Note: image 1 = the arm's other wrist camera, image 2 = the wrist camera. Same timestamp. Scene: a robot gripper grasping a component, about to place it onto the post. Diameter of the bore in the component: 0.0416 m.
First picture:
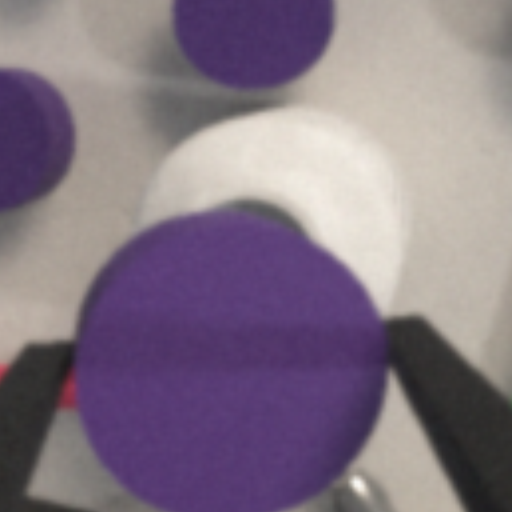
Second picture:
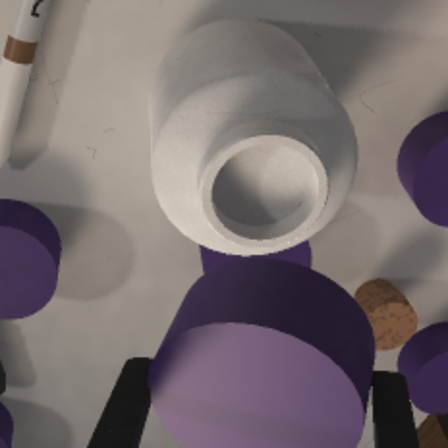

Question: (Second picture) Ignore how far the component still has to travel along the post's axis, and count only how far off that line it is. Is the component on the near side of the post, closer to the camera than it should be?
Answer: Yes

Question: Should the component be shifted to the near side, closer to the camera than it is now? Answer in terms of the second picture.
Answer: No
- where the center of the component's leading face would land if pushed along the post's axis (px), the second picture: [236, 196]
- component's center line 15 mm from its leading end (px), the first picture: [228, 368]
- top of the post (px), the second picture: [265, 193]
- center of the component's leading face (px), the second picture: [275, 340]
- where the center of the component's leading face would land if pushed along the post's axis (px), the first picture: [284, 265]
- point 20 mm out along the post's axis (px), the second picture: [276, 227]
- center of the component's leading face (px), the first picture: [213, 346]
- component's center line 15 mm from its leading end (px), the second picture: [260, 386]
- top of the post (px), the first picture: [246, 268]
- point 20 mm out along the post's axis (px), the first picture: [227, 287]

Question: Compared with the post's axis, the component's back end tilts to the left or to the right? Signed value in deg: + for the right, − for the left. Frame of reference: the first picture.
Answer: 21.7

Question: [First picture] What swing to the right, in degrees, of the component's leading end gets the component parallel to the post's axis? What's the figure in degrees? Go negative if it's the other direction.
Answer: 21.7
